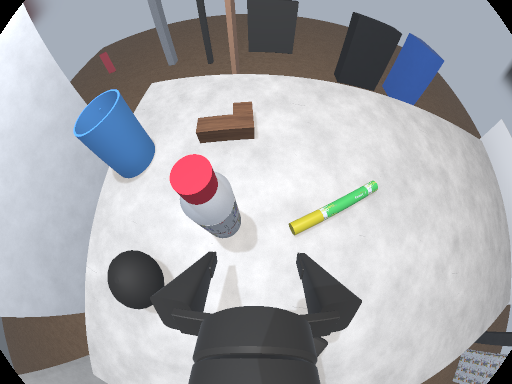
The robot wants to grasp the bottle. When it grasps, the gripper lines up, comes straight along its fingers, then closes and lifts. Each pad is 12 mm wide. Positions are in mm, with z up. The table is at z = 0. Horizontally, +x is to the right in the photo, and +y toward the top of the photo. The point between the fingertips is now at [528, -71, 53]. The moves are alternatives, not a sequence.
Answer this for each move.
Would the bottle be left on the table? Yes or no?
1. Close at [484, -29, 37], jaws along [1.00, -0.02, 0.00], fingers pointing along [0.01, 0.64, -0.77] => No
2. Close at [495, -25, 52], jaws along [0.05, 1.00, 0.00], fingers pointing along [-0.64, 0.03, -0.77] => No
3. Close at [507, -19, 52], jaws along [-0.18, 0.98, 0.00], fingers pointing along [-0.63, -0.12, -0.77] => Yes
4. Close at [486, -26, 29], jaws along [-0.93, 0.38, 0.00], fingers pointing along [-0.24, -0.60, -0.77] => No
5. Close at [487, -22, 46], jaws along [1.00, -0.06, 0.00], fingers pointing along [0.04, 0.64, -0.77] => No
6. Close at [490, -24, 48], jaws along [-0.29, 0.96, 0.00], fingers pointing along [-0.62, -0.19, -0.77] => No
